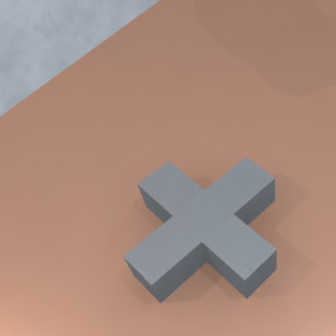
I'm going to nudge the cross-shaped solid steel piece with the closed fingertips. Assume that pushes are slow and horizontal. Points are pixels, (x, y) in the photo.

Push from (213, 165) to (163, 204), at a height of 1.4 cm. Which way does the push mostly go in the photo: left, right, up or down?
left

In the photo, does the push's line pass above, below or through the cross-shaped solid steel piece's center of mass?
Above it

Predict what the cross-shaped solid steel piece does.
It slides, and turns counterclockwise by about 30° (seen from above).
